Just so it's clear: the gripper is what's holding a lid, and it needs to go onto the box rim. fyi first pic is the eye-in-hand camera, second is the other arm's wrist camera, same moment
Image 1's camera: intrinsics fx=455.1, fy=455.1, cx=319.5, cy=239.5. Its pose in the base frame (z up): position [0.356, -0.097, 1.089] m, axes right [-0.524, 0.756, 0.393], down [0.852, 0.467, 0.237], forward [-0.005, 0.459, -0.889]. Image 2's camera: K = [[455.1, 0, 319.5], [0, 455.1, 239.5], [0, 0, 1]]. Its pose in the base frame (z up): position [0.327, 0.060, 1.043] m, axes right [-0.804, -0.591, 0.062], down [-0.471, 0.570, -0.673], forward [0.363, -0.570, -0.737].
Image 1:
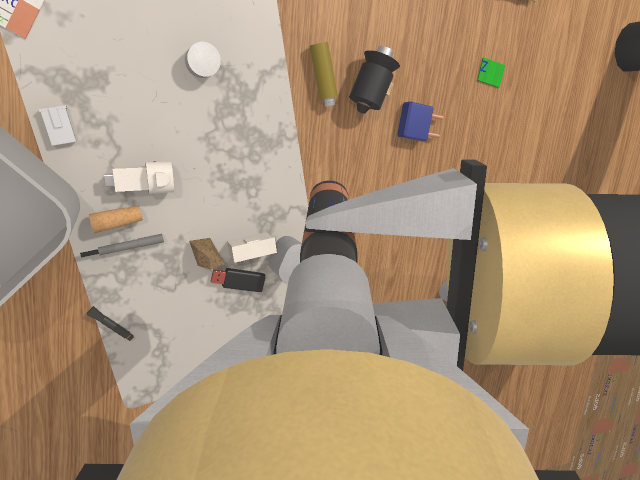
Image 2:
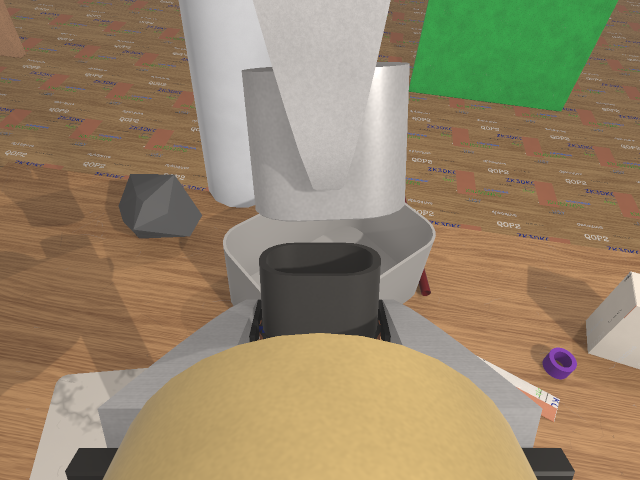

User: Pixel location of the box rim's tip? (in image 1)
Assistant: [328, 294]

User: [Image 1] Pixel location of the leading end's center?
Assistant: [328, 308]

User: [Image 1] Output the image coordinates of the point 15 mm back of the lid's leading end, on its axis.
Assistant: [328, 333]

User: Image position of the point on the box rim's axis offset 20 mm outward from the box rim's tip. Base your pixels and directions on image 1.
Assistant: [328, 321]

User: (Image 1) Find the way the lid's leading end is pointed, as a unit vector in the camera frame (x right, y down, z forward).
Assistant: [0.02, -0.36, 0.93]

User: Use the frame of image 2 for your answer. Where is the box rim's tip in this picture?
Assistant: [320, 257]

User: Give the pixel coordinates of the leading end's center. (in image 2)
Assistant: [329, 202]

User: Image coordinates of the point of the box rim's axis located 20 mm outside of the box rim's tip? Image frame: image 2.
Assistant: [320, 188]

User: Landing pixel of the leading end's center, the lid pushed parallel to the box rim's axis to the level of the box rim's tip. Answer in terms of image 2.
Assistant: [329, 257]

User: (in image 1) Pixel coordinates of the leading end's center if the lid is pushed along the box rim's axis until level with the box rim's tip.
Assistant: [328, 287]

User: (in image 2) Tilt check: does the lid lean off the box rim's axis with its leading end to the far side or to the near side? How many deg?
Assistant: 0.1° to the far side

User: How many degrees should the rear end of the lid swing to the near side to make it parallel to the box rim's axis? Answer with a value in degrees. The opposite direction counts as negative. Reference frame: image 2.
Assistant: -0.1

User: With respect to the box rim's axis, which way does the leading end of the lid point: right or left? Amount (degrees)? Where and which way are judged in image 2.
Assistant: 2.3° right

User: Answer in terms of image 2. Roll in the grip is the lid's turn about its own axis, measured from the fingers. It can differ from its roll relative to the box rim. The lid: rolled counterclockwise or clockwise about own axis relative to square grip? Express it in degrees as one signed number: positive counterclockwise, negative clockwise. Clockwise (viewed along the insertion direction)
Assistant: 0.0
